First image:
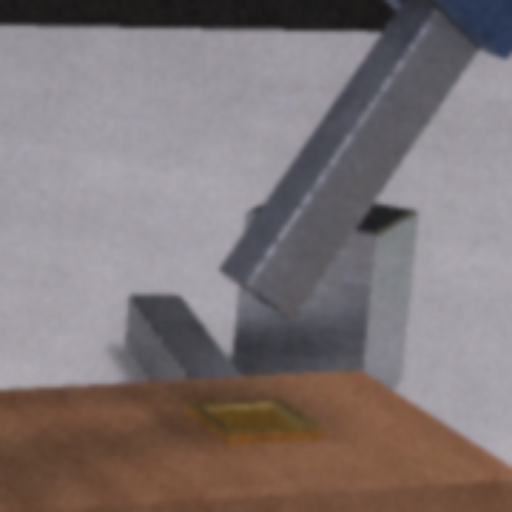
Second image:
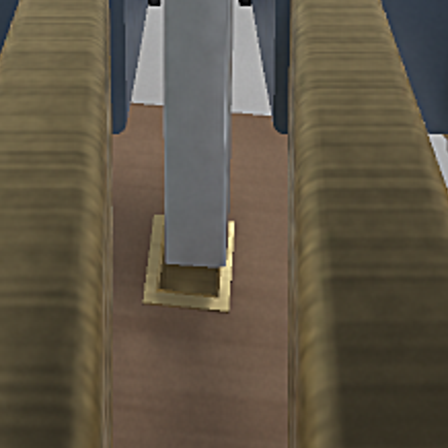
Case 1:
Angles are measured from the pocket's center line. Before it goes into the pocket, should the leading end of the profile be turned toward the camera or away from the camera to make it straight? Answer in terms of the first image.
away

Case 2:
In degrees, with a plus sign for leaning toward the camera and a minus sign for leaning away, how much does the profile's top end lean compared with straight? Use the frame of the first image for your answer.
-20.9°

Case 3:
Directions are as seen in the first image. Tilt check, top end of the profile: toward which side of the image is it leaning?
Right

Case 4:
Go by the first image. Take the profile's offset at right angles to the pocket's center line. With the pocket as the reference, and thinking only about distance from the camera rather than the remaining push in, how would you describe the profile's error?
Closer to the camera than the target

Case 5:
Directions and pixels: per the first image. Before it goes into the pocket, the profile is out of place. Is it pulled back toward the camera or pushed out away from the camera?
Pulled back

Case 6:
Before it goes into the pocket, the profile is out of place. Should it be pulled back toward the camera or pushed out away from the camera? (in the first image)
Pushed out

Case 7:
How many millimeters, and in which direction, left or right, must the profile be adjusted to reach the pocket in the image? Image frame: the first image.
1.4 mm, right
